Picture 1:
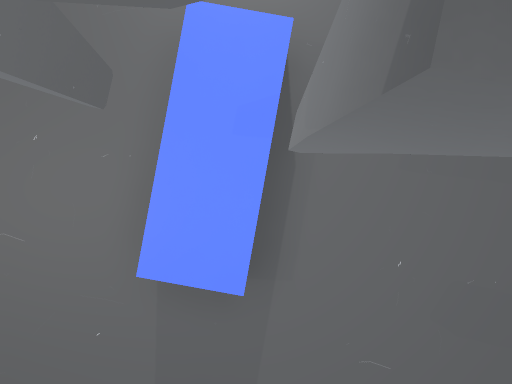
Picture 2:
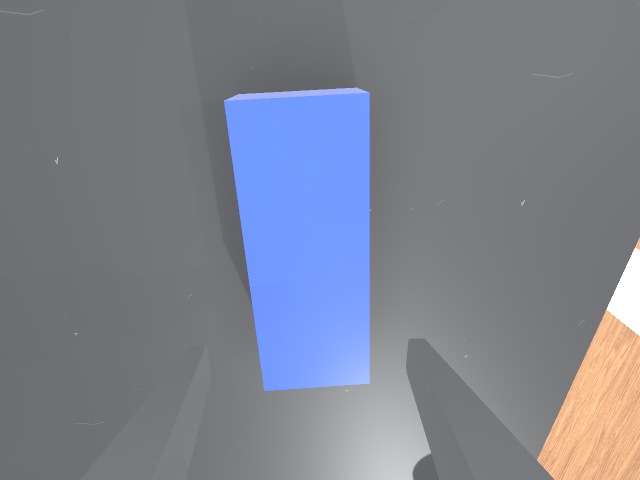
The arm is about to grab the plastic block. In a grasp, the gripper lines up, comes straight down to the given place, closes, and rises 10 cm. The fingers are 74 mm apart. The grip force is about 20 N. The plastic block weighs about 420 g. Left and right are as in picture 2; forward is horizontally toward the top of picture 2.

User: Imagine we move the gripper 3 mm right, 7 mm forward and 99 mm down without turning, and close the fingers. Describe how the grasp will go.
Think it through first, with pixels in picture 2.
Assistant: Open fingertips: [248, 238] and [373, 234]
Their height above the table: 11 mm
Way in: clear.
The fingers overlap it by 33 mm from their tips.
Width at the pads: 64 mm
Once gripped, the pads press on it head-on.
Weight: about 420 g
Center of mass: [307, 247], 2 mm horizontally from the middle of where it's gripped
The pads can hold that.
Answer: It's held firmly, and lifts cleanly.

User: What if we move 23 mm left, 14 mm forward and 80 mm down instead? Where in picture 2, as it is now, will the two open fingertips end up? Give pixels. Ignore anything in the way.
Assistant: [194, 240] and [331, 237]

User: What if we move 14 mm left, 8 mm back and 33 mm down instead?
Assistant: [196, 325] and [358, 320]
